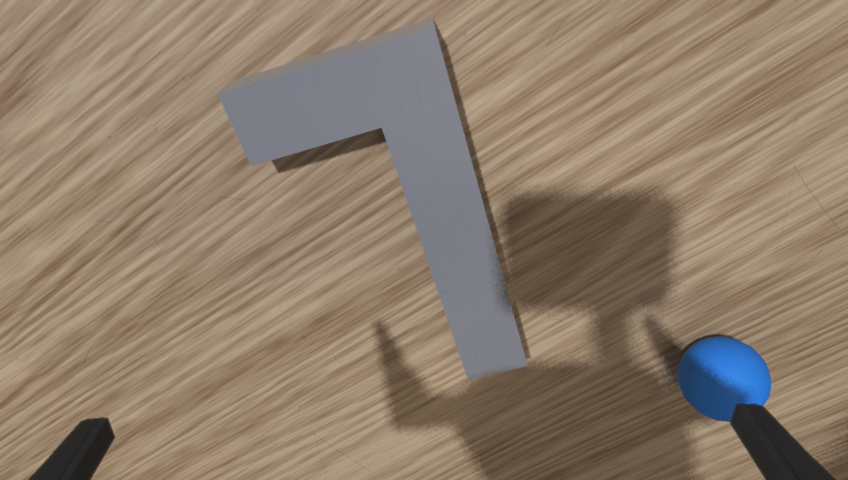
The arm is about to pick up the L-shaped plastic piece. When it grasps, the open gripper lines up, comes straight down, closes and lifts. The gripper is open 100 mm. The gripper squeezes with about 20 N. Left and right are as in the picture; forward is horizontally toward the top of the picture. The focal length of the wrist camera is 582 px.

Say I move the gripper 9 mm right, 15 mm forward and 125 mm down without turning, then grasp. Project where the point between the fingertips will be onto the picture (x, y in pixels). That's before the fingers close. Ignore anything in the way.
[443, 109]

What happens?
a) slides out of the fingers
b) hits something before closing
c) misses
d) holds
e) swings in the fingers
b

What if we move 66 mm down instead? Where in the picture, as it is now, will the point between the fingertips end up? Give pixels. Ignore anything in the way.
[419, 231]

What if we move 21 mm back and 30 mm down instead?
[421, 385]

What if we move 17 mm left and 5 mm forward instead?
[313, 395]

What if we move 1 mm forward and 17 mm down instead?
[422, 348]

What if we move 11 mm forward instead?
[423, 364]
